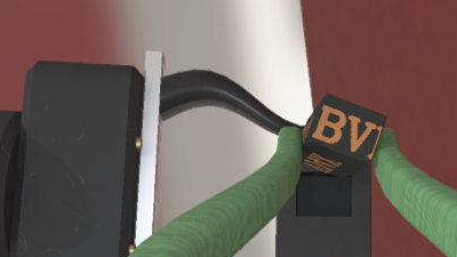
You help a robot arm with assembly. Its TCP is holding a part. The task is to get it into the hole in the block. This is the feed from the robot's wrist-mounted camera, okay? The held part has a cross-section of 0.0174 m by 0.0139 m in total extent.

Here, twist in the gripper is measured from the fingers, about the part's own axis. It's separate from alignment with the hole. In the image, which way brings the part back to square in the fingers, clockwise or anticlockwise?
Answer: anticlockwise

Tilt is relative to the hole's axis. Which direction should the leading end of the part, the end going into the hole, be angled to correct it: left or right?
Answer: right

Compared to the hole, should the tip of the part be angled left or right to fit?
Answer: Right.

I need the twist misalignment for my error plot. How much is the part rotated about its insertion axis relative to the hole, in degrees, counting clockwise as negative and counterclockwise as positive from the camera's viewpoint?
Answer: -19°

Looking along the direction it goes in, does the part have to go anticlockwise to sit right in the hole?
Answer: Yes

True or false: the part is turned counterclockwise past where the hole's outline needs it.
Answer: False

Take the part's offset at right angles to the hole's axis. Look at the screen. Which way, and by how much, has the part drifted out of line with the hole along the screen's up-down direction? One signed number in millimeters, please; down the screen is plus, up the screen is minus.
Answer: -14 mm
